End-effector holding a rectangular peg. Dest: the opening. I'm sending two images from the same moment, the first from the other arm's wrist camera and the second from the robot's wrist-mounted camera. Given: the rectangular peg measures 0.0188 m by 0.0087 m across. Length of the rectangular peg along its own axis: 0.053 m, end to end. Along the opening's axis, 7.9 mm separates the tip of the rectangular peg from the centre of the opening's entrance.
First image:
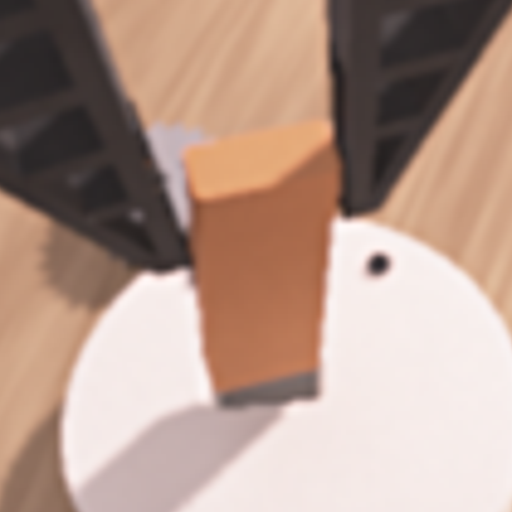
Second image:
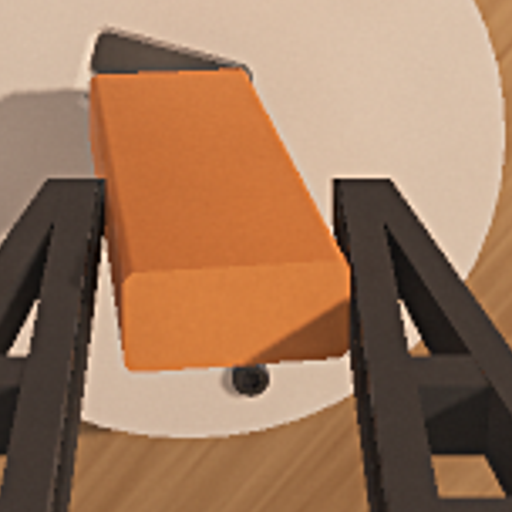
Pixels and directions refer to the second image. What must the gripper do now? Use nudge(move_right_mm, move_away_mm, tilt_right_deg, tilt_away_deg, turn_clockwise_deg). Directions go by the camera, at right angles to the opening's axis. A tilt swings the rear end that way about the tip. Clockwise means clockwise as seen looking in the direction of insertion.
nudge(-1.0, -0.1, -8, 0, 16)
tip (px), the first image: (260, 357)
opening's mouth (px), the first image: (261, 379)
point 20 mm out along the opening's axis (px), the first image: (243, 322)
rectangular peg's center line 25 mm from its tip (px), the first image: (260, 276)
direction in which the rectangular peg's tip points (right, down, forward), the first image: [-0.10, 0.47, 0.88]
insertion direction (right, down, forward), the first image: [0.05, 0.45, 0.89]
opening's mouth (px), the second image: (163, 86)
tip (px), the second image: (169, 107)
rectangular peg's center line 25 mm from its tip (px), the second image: (195, 188)
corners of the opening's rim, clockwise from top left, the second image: (98, 31), (247, 72), (227, 140), (79, 99)
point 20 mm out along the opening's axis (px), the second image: (156, 138)
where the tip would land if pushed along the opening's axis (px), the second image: (171, 88)
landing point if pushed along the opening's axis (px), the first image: (267, 379)
